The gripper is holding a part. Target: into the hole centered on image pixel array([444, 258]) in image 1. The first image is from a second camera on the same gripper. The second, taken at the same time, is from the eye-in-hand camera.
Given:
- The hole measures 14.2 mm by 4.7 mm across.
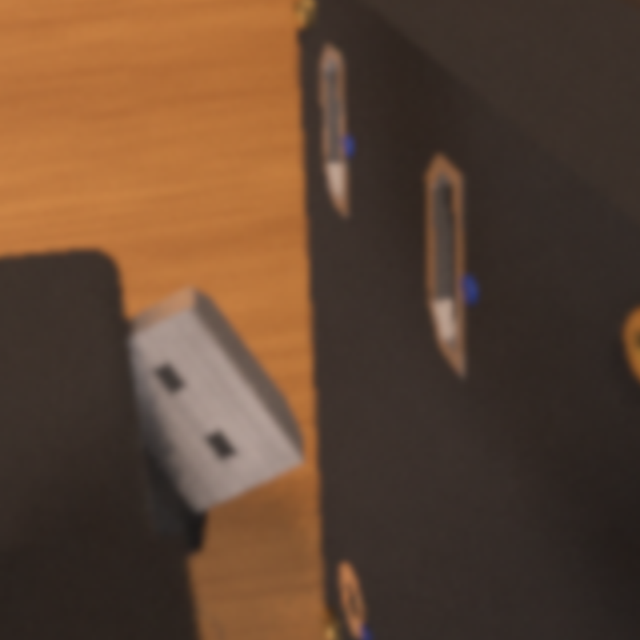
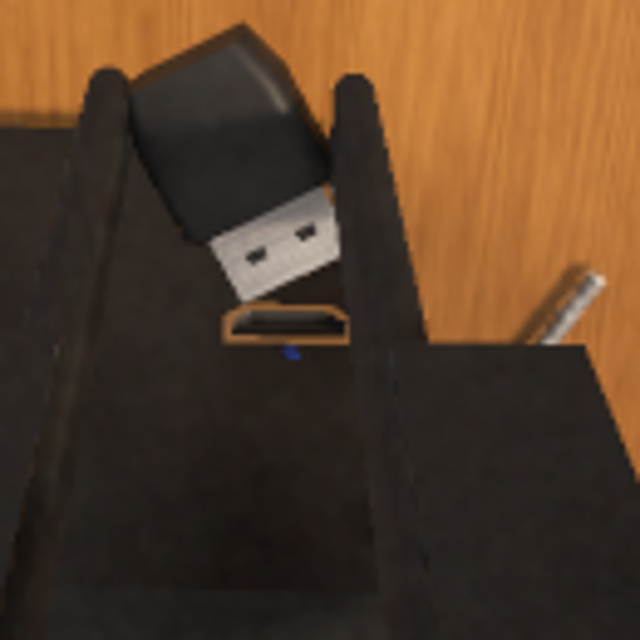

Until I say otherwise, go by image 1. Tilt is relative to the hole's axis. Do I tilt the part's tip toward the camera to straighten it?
No.

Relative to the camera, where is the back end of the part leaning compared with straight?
Away from the camera

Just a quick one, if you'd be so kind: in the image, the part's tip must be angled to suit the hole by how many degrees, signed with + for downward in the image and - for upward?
+19°

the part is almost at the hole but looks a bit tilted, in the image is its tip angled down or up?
its tip is angled up.

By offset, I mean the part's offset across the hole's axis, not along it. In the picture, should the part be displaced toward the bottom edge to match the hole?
No

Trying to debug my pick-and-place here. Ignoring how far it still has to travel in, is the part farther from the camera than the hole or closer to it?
Closer

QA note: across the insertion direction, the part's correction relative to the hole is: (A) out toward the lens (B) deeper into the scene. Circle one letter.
B
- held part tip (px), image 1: [249, 365]
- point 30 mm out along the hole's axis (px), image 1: [57, 307]
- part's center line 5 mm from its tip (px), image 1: [187, 396]
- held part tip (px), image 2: [300, 268]
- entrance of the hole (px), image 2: [289, 323]
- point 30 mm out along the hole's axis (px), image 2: [299, 116]
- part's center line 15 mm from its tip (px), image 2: [236, 152]
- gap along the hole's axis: 18 mm
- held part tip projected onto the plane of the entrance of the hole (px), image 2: [293, 395]
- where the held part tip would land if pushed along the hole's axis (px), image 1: [508, 331]

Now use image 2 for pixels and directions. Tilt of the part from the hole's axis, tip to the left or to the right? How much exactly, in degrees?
right, 31 deg
